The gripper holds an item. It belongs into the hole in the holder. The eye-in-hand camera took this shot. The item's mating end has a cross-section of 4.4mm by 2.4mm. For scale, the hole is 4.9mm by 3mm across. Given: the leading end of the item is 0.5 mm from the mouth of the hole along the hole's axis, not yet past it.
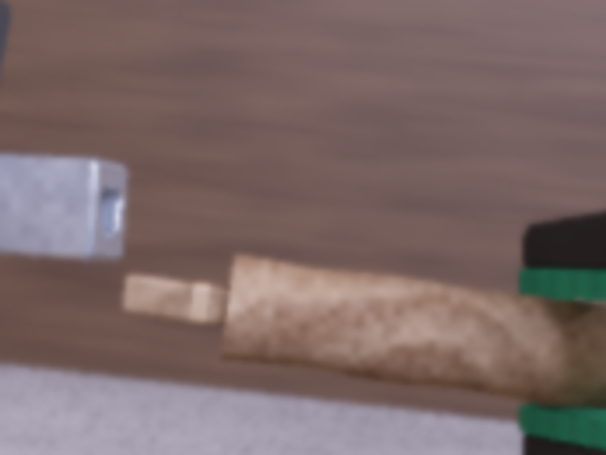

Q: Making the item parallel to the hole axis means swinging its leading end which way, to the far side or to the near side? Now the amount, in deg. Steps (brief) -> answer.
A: If it were straight, the item would be seen about 76° from end-on
It's seen about 87° from end-on
Its back end leans 87 - 76 = 11° to the far side, so its leading end points to the near side
=> 11° to the far side
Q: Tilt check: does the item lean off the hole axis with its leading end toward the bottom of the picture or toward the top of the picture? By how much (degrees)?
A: 4° up
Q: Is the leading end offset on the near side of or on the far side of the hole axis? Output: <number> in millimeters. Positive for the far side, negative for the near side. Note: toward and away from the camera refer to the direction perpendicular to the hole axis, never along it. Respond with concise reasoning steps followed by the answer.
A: Leading end at (126, 292), hole at (110, 211)
Gap along the axis ≈ 0.5 mm
Pushed straight in, it lands at (119, 292)
Its miss has a component of 14.2 px to the far side
Scale that way ≈ 3.7 px/mm
Offset = 14.2 / 3.7 = 3.8 mm
=> 3.8
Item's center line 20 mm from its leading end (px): (426, 334)
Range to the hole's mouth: 13.0 cm
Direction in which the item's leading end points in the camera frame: [-0.98, -0.14, 0.11]
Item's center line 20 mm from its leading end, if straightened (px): (428, 313)
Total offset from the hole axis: 6.5 mm
